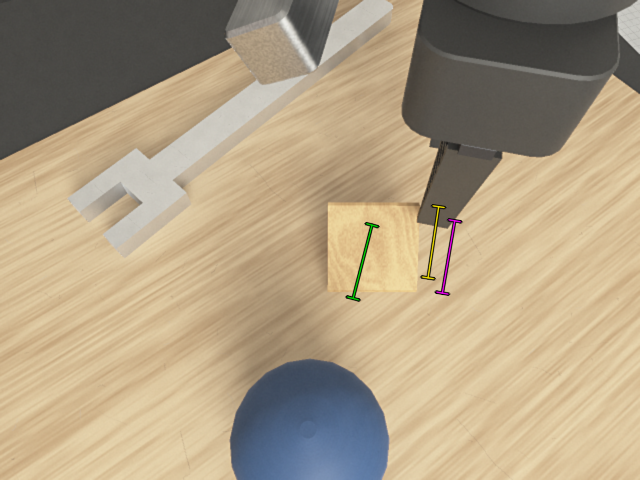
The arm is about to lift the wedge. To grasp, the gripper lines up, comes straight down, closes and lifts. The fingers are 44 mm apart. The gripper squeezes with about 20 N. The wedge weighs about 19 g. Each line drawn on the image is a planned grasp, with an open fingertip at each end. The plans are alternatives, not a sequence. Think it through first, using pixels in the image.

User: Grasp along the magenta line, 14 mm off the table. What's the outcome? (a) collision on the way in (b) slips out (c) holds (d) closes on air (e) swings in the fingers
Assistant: Open fingertips: [442, 293] and [454, 220]
Way in: clear.
Between the pads: nothing. They close 8 mm to the side of it.
Answer: d

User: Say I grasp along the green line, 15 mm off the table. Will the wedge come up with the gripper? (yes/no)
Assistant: Open fingertips: [353, 298] and [372, 225]
Way in: a finger hits the wedge at [360, 205].
Answer: no
